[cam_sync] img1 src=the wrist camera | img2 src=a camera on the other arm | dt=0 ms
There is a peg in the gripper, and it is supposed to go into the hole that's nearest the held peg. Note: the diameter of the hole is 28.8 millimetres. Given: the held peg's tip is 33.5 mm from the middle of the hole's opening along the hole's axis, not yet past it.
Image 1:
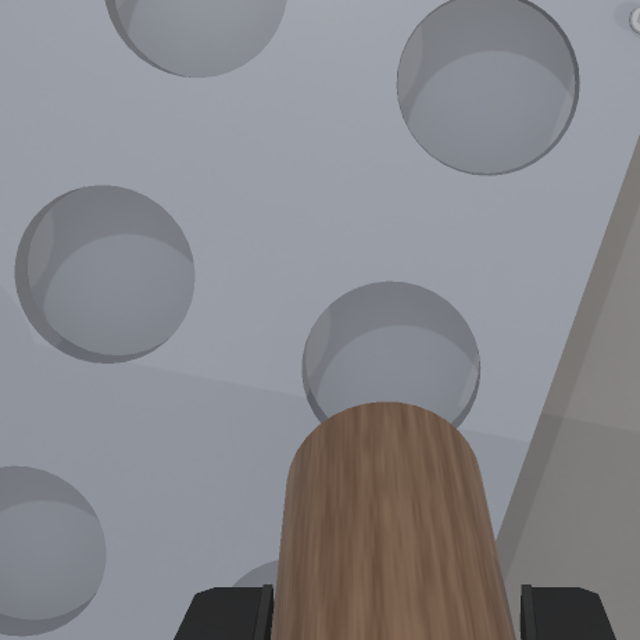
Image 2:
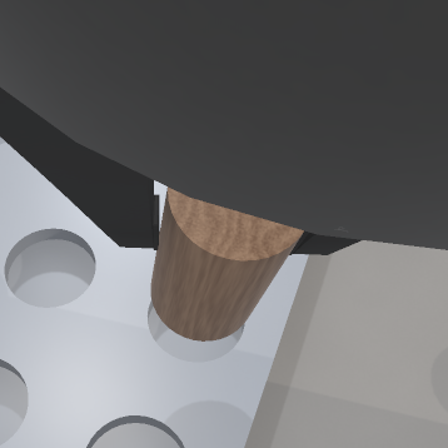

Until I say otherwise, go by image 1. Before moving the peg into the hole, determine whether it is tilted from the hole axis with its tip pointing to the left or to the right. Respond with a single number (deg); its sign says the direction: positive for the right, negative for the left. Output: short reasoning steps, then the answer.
Tip at [384, 491]
30 mm back along its center line: [391, 623]
If it were straight, that would be at [374, 577]
The difference has a component of 16.7 px to the right
At about 8.99 px/mm, that's 16.7 / 8.99 = 1.9 mm
Its back end leans asin(1.9 / 30) = 4° that way, so its tip points to the left
Answer: -4

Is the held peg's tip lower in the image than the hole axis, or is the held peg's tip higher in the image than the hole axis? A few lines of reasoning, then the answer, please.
Tip at [384, 491], hole at [391, 369]
Gap along the axis ≈ 33.5 mm
Pushed straight in, it lands at [392, 425]
Its miss has a component of 55.8 px toward the bottom of the picture
Scale that way ≈ 6.08 px/mm
Offset = 55.8 / 6.08 = 9.2 mm
Answer: lower

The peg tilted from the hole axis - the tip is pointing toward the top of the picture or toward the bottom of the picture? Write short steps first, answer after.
Tip at [384, 491]
30 mm back along its center line: [391, 623]
If it were straight, that would be at [374, 577]
The difference has a component of 47.6 px toward the bottom of the picture
At about 8.66 px/mm, that's 47.6 / 8.66 = 5.5 mm
Its back end leans asin(5.5 / 30) = 11° that way, so its tip points toward the top of the picture
Answer: up

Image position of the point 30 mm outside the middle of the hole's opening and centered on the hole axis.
[384, 418]

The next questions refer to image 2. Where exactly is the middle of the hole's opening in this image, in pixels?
[195, 317]

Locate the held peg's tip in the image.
[202, 290]

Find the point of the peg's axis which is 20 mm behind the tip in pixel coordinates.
[213, 263]

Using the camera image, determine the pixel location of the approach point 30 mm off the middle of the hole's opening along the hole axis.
[201, 266]

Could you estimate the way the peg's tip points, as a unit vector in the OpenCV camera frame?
[0.00, 0.35, 0.94]

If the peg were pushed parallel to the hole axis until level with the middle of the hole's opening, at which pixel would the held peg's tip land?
[195, 345]

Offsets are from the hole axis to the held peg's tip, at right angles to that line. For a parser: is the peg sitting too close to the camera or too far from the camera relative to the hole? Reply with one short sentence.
It is too close to the camera.

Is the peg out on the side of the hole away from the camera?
No
